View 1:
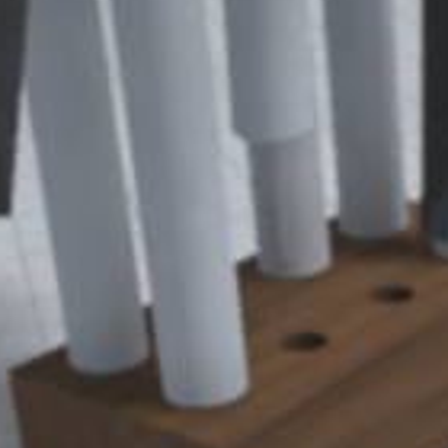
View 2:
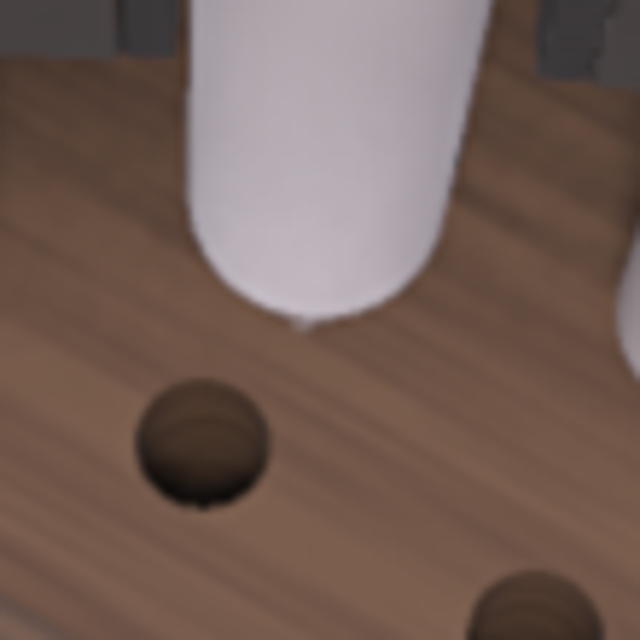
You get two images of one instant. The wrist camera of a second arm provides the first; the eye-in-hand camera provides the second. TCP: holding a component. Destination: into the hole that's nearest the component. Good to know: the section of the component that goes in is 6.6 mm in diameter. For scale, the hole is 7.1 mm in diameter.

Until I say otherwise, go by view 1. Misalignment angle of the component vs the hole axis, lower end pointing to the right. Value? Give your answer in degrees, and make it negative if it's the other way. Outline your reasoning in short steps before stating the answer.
Lower end at x=279, y=264
30 mm back along its center line: x=268, y=56
If it were straight, that would be at x=259, y=56
The difference has a component of 9.1 px to the right
At about 7.47 px/mm, that's 9.1 / 7.47 = 1.2 mm
Its upper end leans asin(1.2 / 30) = 2° that way, so its lower end points to the left
=> -2
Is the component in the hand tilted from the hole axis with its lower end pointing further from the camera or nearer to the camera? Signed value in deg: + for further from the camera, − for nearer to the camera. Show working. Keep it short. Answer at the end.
Lower end at x=279, y=264
30 mm back along its center line: x=268, y=56
If it were straight, that would be at x=259, y=56
The difference has a component of 0.7 px nearer to the camera
At about 1.81 px/mm, that's 0.7 / 1.81 = 0.4 mm
Its upper end leans asin(0.4 / 30) = 1° that way, so its lower end points further from the camera
=> 1
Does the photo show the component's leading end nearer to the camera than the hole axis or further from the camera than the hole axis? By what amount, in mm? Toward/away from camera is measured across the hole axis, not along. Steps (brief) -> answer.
View 1: lower end at x=279, y=264, hole at x=304, y=342
View 2: lower end at x=302, y=317, hole at x=202, y=444
Let g be the gap along the axis, d the offset away from view 1's camera, and s the offset to the right in view 1
s ≈ -2.4 mm
In view 1 it looks 11.3 mm out along the axis: 0.91 g + 0.41 d = 11.3
In view 2 it looks 4.7 mm across the axis (right is positive): 0.97 d + 0.26 s = 4.7
Solving: g = 9.9 mm, d = 5.5 mm
=> further, 5.5 mm
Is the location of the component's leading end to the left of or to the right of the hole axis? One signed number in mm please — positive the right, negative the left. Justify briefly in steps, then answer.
Lower end at x=279, y=264, hole at x=304, y=342
Gap along the axis ≈ 9.9 mm
Pushed straight in, it lands at x=286, y=328
Its miss has a component of 16.8 px to the left
Scale that way ≈ 6.97 px/mm
Offset = 16.8 / 6.97 = 2.4 mm
=> -2.4
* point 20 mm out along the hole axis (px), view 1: x=291, y=208
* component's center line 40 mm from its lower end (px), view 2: x=334, y=43
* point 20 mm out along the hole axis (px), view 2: x=206, y=323
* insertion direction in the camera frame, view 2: [-0.06, 0.27, 0.96]
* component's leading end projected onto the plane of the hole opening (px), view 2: x=296, y=377
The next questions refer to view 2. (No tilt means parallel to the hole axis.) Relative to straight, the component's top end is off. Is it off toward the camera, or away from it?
toward
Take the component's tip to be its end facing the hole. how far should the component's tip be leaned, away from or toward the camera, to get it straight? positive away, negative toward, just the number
-2°
